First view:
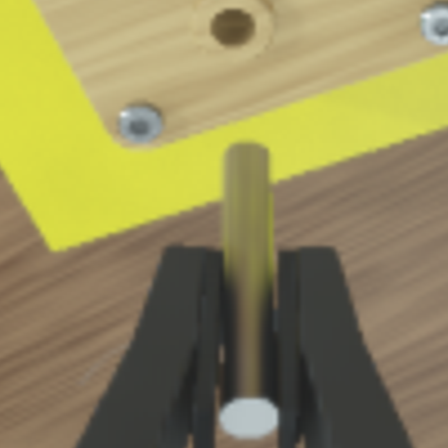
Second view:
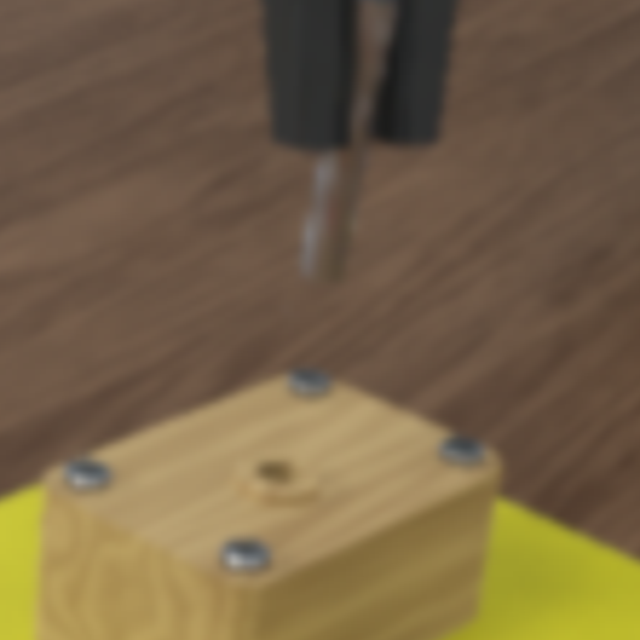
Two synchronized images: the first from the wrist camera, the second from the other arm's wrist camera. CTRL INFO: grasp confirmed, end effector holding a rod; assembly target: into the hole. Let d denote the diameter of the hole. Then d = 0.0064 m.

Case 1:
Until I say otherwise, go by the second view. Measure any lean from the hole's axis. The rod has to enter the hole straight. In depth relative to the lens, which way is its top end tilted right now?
Toward the lens
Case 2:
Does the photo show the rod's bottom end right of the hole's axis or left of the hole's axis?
Right
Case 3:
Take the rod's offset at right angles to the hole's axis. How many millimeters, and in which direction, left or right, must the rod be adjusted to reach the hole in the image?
2.5 mm, left
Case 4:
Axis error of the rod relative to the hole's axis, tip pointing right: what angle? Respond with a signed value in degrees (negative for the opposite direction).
-4
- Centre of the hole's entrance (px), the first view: [233, 28]
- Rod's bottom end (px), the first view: [246, 158]
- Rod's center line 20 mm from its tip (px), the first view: [248, 283]
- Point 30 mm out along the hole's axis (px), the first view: [222, 164]
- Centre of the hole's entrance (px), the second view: [279, 471]
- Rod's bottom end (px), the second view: [321, 273]
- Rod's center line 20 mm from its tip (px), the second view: [349, 128]
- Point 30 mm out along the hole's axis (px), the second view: [302, 262]
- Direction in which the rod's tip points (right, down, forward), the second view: [-0.17, 0.87, 0.47]
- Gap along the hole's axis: 28.4 mm
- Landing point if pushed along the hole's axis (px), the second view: [298, 470]
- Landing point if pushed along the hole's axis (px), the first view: [253, 29]
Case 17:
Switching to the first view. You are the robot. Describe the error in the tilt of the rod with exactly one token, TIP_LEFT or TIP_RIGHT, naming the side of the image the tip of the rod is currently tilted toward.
TIP_LEFT
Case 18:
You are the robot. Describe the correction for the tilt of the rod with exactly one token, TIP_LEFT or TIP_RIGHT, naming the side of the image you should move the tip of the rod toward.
TIP_RIGHT
